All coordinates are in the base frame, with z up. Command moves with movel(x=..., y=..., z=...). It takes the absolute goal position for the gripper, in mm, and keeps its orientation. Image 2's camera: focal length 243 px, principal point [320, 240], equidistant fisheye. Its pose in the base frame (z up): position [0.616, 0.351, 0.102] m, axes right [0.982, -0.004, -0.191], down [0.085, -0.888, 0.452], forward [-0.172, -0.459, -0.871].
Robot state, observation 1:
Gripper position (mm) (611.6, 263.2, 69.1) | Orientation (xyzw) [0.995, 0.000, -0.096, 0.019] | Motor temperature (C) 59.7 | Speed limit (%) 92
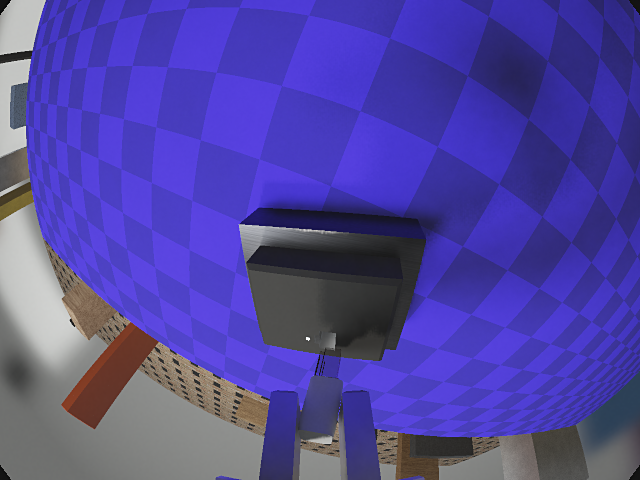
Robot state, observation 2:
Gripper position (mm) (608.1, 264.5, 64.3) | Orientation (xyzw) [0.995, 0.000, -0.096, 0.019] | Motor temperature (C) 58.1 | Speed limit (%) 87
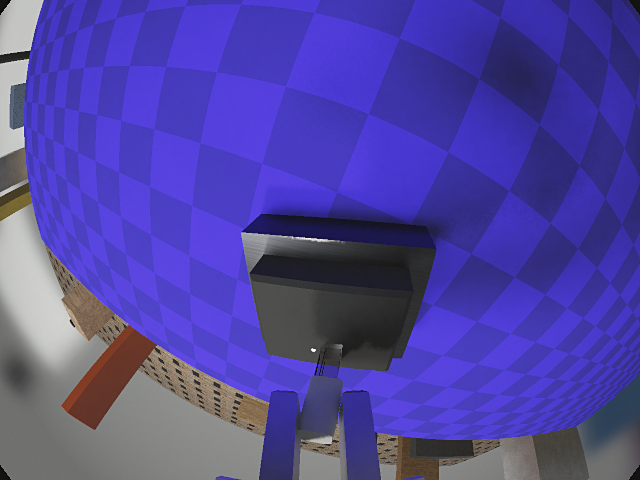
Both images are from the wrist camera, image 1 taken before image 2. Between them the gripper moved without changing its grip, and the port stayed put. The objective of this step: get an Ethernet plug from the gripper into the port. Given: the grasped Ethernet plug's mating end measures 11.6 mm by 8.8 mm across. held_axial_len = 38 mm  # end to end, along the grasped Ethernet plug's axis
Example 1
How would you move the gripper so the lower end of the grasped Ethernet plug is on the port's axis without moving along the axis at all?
movel(x=607.9, y=264.5, z=64.3)

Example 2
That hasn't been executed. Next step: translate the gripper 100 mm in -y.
movel(x=608.1, y=164.5, z=64.3)

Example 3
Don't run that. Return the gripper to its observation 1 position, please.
movel(x=611.6, y=263.2, z=69.1)
